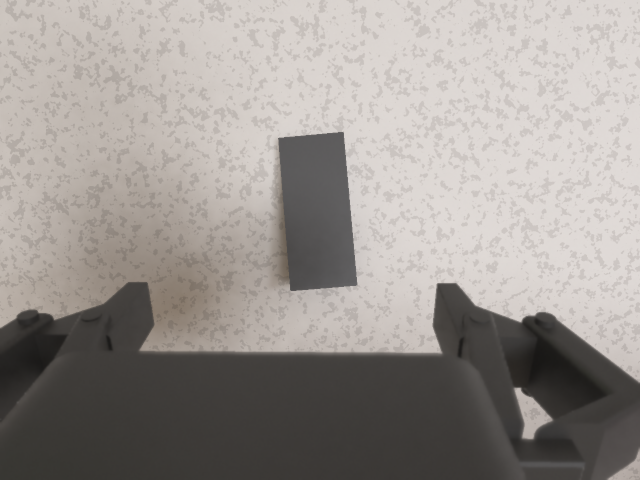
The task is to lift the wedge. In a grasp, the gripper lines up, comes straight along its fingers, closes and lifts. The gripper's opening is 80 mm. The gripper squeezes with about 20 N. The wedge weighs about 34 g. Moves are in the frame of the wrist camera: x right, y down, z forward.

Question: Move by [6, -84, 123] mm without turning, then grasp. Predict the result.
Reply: The fingers miss it, and close on air.

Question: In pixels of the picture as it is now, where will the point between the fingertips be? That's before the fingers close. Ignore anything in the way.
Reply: [317, 116]

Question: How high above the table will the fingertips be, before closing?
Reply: 12 mm

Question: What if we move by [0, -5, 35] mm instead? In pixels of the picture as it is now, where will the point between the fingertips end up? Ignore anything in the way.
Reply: [297, 277]

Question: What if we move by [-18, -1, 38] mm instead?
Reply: [248, 289]

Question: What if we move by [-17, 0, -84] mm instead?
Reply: [96, 406]

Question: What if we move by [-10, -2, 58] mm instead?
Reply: [275, 280]
